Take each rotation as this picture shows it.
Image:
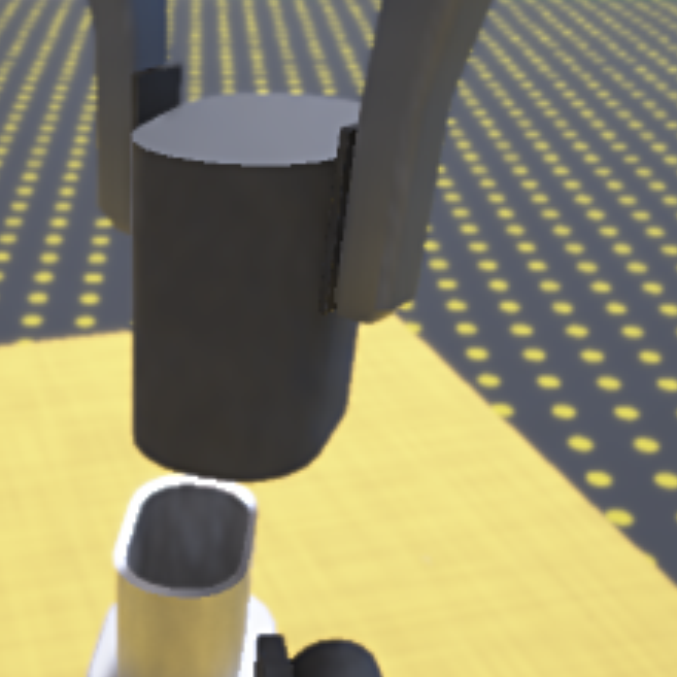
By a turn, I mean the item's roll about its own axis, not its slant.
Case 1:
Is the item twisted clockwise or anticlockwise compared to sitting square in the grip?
Anticlockwise
